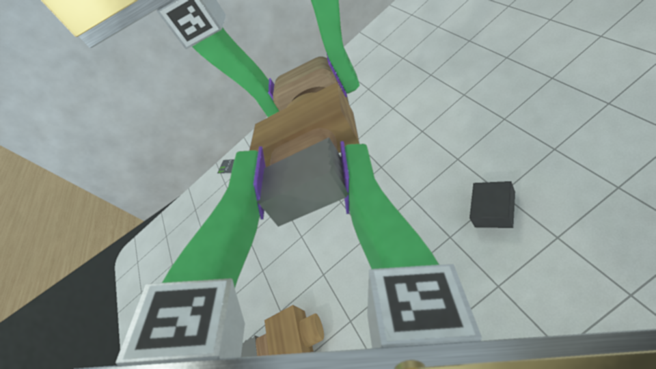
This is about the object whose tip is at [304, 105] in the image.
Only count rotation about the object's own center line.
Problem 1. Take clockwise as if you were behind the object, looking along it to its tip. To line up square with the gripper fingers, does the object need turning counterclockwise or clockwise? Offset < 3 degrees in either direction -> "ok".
Clockwise
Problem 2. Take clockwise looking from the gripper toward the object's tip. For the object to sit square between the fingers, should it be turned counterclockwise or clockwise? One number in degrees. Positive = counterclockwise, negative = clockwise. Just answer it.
-25
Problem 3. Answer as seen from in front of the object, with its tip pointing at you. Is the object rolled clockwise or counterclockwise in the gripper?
Clockwise
